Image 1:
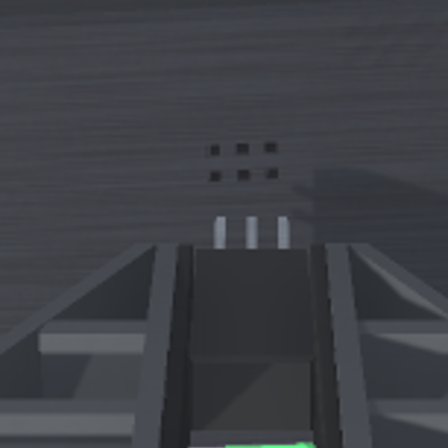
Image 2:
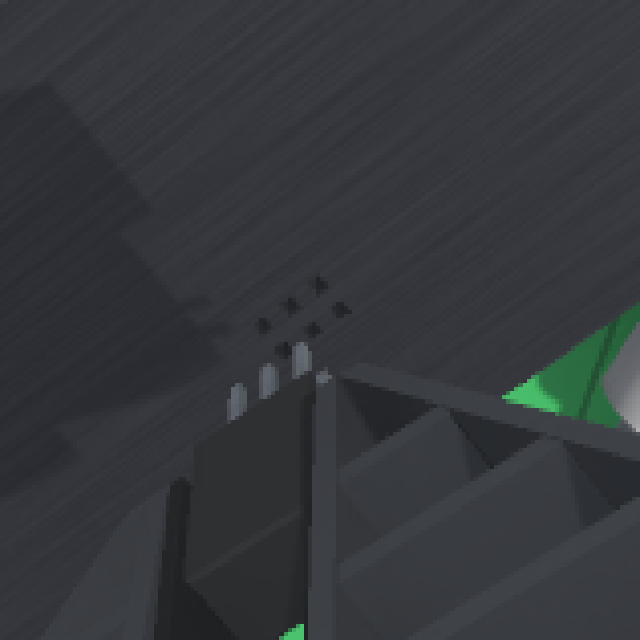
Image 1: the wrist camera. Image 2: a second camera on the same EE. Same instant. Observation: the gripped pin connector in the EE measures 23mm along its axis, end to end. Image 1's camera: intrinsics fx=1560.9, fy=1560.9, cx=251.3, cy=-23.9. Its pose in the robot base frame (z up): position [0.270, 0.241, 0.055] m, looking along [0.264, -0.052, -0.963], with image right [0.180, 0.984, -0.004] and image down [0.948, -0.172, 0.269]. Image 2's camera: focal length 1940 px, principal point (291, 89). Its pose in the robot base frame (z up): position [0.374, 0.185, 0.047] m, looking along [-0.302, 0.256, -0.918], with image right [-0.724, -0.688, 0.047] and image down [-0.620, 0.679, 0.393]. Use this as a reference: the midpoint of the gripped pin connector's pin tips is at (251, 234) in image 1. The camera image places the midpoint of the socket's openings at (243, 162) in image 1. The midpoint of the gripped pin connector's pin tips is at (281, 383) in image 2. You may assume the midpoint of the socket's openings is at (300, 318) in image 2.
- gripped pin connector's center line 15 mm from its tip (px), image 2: (279, 507)
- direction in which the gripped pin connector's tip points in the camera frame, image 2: [0.00, -0.34, 0.94]
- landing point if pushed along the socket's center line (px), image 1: (251, 175)
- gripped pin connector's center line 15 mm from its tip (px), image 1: (251, 335)
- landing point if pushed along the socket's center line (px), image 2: (281, 311)

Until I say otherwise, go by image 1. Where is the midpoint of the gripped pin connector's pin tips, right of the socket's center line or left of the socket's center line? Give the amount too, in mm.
1 mm right

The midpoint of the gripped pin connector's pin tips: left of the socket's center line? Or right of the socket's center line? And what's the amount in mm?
1 mm right

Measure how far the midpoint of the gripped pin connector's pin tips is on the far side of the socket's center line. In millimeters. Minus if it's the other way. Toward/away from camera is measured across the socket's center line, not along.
+1

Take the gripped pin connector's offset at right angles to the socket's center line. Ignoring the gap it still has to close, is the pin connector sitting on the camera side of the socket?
No
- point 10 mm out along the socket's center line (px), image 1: (242, 217)
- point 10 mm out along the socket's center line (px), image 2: (301, 387)

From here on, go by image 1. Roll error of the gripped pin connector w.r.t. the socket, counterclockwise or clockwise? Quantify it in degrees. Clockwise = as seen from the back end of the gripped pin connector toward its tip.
3 deg clockwise
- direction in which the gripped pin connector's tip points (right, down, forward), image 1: [0.00, -0.34, 0.94]
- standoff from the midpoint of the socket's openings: 11 mm
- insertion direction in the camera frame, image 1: [0.00, -0.34, 0.94]
